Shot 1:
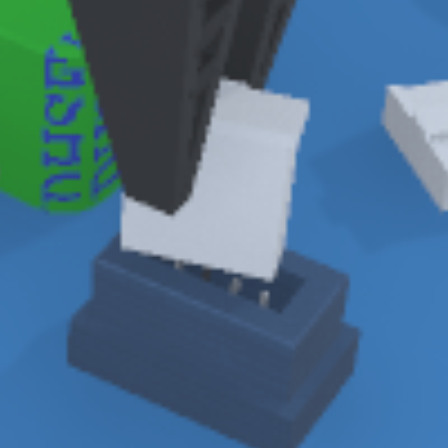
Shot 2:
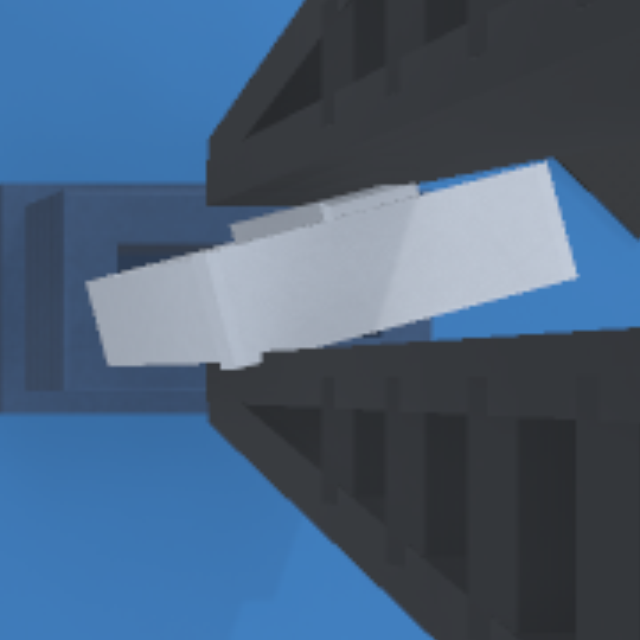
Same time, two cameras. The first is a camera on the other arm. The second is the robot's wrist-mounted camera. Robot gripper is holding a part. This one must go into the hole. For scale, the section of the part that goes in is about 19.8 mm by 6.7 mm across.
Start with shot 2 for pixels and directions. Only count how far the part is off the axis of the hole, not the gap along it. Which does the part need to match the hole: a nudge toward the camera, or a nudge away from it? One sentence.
It needs a nudge away from the camera.
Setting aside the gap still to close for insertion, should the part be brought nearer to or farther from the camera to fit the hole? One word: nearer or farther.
farther
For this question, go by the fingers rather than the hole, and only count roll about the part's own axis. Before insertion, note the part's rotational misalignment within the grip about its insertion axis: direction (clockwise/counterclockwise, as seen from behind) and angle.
Counterclockwise, 15°
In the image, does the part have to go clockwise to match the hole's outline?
Yes.
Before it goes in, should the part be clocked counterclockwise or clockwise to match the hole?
clockwise
